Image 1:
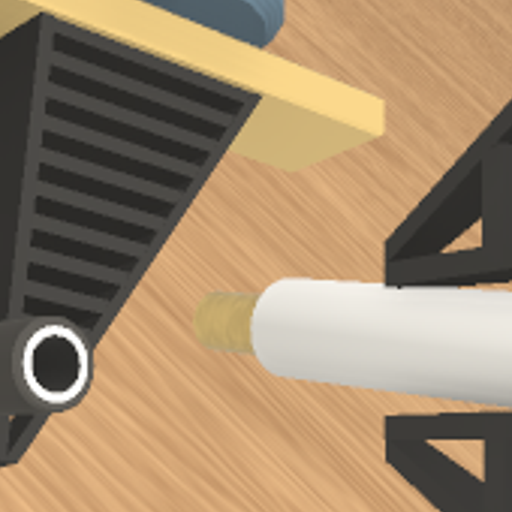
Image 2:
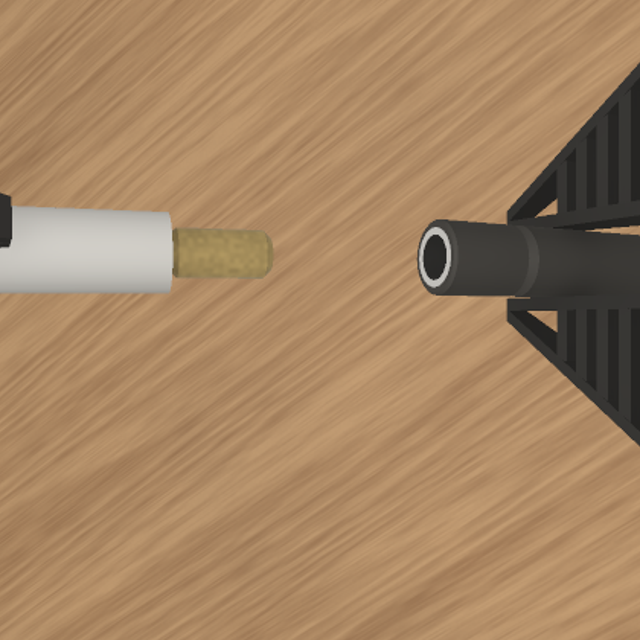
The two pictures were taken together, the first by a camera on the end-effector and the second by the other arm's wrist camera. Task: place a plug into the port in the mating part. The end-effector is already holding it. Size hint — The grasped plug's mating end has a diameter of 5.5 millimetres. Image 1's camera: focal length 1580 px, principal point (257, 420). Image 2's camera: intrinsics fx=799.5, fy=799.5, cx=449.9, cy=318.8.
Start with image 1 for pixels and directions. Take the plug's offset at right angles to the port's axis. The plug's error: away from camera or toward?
Away from the camera.
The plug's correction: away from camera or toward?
Toward the camera.
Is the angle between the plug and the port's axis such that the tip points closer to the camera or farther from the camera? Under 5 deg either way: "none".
none
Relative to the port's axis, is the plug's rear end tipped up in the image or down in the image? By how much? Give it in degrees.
down, 7.3 deg
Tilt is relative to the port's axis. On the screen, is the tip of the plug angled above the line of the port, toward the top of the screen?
Yes
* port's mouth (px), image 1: (55, 364)
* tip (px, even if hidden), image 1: (211, 320)
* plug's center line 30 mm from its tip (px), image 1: (447, 343)
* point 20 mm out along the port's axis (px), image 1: (172, 354)
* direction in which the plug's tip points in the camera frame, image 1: [-0.64, -0.11, 0.76]
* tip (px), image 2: (269, 254)
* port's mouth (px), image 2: (434, 257)
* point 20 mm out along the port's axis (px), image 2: (293, 250)
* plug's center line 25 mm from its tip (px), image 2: (21, 249)
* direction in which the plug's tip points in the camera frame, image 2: [0.90, -0.02, 0.43]
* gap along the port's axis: 24.1 mm
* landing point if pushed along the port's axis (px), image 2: (447, 262)
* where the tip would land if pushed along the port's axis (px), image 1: (67, 335)
